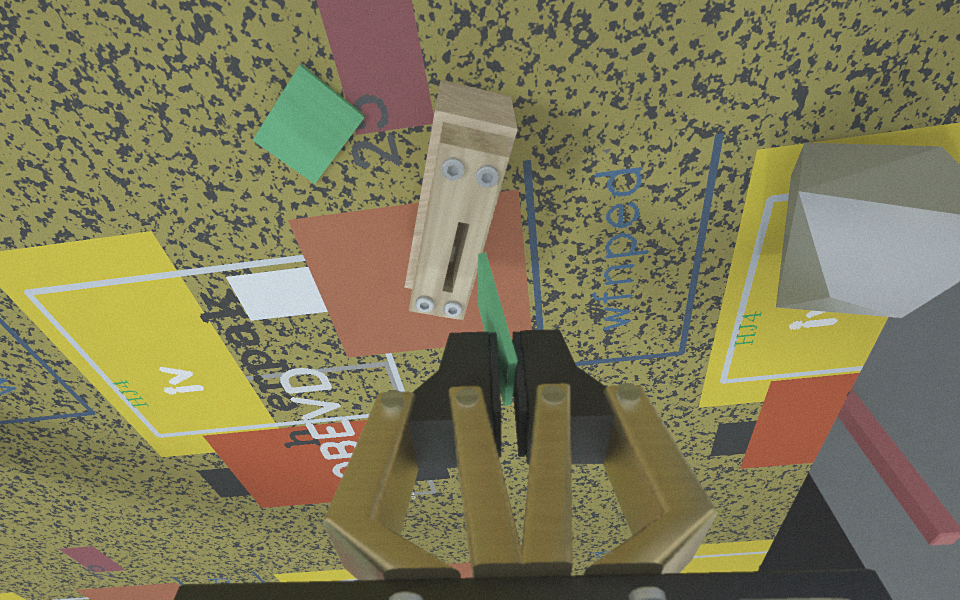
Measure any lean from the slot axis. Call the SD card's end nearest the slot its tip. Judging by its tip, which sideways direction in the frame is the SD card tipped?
Left
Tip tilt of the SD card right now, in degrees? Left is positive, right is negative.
+12°
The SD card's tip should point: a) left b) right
b
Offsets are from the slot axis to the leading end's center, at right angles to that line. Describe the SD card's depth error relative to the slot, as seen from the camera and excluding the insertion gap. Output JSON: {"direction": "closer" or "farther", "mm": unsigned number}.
{"direction": "closer", "mm": 1.7}
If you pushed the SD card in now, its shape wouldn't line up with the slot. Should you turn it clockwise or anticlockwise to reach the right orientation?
Turn it clockwise.
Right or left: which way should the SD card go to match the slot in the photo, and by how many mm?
Left, 7.6 mm
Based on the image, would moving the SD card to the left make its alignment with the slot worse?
No
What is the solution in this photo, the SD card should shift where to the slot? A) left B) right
A
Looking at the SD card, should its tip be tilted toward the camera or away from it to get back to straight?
away
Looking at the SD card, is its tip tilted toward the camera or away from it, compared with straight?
toward
